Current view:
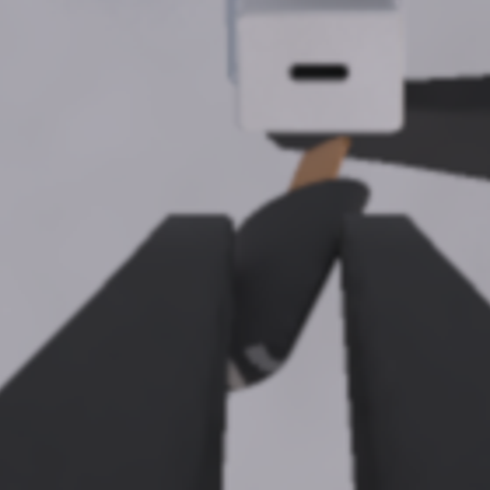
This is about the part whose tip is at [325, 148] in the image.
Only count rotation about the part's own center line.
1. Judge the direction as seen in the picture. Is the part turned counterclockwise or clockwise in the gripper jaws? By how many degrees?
counterclockwise, 29°
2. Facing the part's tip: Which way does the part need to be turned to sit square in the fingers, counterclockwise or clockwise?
counterclockwise
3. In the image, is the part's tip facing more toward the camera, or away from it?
away
